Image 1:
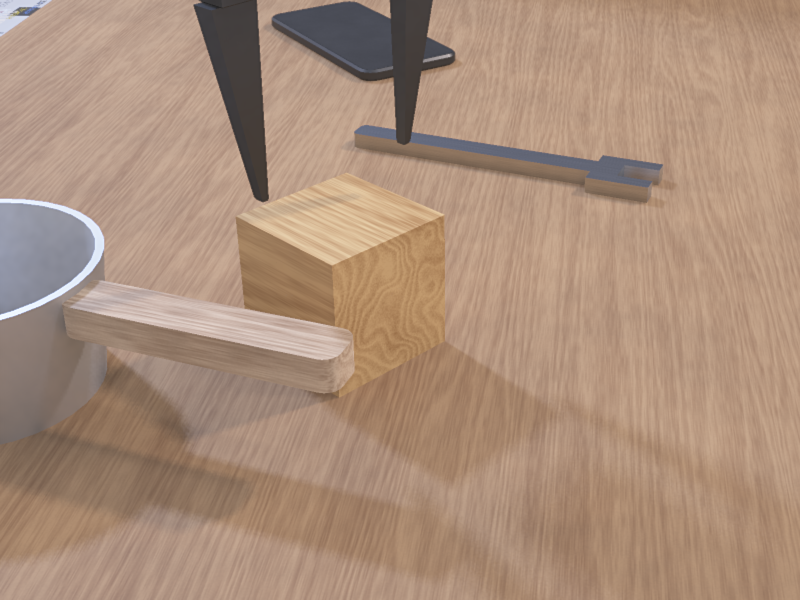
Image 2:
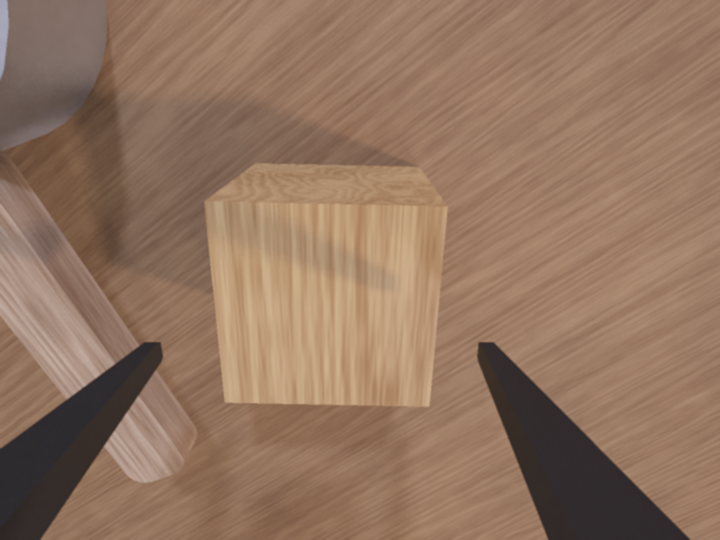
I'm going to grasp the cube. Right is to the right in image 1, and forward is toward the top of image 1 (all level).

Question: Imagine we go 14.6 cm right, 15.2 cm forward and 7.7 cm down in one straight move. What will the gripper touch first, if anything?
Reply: The cube
